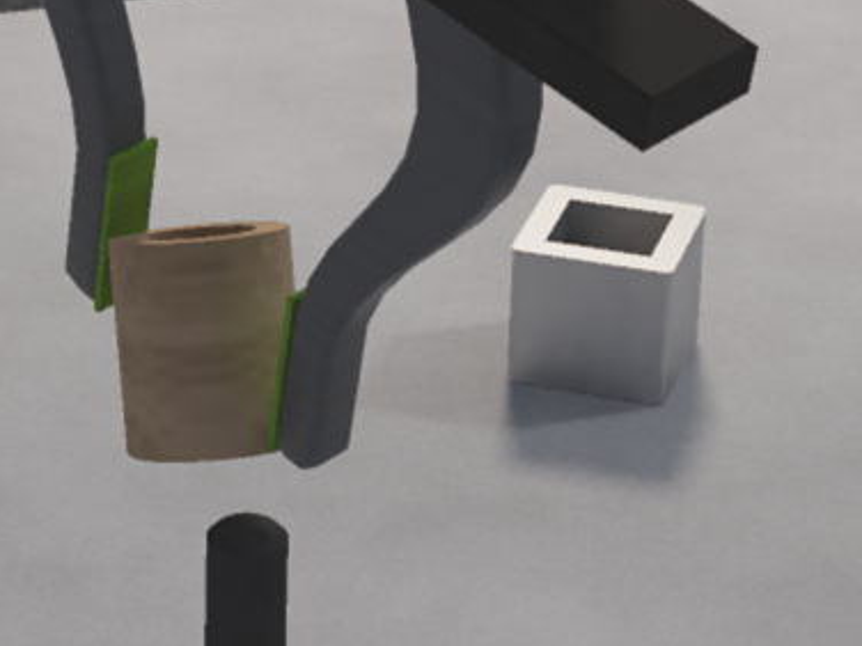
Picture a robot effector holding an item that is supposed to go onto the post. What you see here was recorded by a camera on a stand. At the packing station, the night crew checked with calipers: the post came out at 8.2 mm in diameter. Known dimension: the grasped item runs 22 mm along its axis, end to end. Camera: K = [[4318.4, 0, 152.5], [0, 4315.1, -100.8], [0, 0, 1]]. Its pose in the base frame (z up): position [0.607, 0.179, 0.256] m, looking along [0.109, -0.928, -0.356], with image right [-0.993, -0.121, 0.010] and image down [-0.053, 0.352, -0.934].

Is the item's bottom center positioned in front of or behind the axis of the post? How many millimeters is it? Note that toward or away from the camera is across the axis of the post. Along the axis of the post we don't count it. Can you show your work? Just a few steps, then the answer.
Bottom at (217, 447), post at (247, 528)
Gap along the axis ≈ 7.5 mm
Pushed straight on, it lands at (216, 514)
Its miss has a component of 13.3 px away from the viewer
Scale that way ≈ 4.91 px/mm
Offset = 13.3 / 4.91 = 2.7 mm
=> Behind, 2.7 mm
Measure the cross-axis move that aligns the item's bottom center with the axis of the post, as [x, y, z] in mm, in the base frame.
[-3.4, 2.4, 0.0]
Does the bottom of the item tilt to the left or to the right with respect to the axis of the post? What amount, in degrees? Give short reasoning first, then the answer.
Bottom at (217, 447)
20 mm back along its center line: (200, 247)
If it were straight, that would be at (220, 265)
The difference has a component of 21.6 px to the left
At about 10.14 px/mm, that's 21.6 / 10.14 = 2.1 mm
Its top leans asin(2.1 / 20) = 6° that way, so its bottom points to the right
=> Right, 6°
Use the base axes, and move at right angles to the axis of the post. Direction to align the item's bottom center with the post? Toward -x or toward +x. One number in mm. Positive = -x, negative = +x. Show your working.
Move to the right ≈ 3.1 mm, along [-1.00, -0.09, 0.00]
Move away from the viewer ≈ -2.7 mm, along [0.09, -1.00, 0.00]
x: 3.1 × -1.0 + -2.7 × 0.09 = -3.3 mm
=> 3.3
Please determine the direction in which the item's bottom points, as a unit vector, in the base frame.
[-0.14, 0.32, -0.94]
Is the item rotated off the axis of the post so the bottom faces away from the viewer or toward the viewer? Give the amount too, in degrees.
Toward, 20°
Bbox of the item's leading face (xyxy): [127, 432, 307, 463]
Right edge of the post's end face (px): (280, 529)
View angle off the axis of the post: 61°
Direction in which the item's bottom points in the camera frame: [0.09, 1.00, 0.02]
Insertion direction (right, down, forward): [-0.01, 0.93, 0.36]
